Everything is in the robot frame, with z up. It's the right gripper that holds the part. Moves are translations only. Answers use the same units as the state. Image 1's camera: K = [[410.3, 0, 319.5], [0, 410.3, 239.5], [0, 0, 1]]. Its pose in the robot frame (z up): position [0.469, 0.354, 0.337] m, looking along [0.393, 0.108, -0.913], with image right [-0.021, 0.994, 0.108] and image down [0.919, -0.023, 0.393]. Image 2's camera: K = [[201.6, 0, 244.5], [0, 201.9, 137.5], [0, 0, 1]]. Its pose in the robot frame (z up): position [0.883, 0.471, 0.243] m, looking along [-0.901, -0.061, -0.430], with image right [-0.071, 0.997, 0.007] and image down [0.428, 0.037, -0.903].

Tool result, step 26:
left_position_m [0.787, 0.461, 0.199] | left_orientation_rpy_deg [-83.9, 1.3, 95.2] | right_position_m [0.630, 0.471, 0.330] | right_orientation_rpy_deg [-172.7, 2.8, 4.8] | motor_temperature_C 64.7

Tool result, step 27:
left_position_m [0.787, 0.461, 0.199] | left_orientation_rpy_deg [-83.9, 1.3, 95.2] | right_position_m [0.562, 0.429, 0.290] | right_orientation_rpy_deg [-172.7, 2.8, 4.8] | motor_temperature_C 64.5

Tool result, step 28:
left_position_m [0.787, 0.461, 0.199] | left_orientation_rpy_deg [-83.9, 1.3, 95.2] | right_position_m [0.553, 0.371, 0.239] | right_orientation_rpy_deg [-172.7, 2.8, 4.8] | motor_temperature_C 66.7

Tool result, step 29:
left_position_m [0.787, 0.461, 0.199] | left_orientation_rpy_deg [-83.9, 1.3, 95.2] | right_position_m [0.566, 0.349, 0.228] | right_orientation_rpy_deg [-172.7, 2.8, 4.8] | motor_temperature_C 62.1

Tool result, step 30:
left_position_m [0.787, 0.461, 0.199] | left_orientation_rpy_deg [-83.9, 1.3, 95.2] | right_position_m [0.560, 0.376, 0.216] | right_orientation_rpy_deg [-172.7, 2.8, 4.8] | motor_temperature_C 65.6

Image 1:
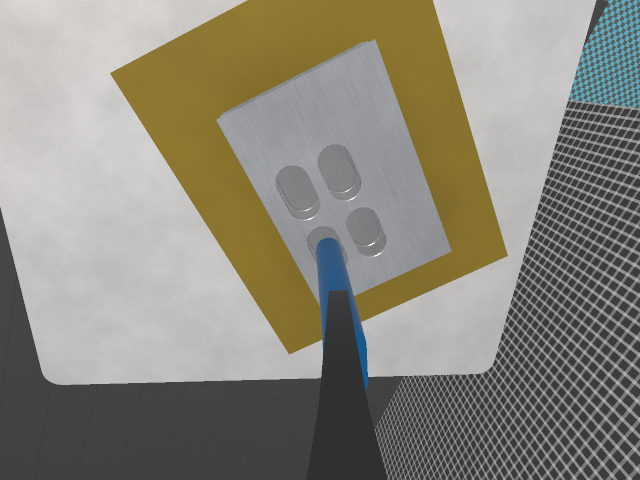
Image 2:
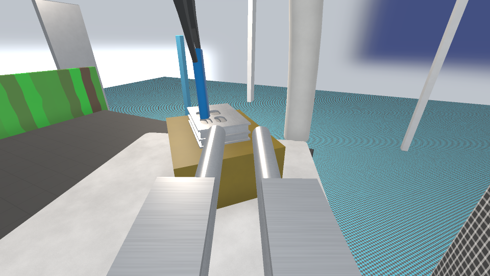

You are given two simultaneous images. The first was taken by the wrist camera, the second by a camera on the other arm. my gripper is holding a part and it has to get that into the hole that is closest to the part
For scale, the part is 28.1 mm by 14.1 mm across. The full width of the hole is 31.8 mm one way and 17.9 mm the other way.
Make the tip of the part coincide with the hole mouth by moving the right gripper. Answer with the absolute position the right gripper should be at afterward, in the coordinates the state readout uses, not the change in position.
[0.557, 0.376, 0.208]

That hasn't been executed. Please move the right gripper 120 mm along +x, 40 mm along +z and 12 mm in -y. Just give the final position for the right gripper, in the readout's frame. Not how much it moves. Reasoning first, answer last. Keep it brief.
Now at [0.560, 0.376, 0.216]
Move by [0.120, -0.012, 0.040]
x: 0.560 + 0.120 = 0.680
y: 0.376 - 0.012 = 0.364
z: 0.216 + 0.040 = 0.256
Answer: [0.680, 0.364, 0.256]

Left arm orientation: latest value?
[-83.9, 1.3, 95.2]

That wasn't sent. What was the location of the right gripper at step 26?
[0.630, 0.471, 0.330]

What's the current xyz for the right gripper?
[0.560, 0.376, 0.216]
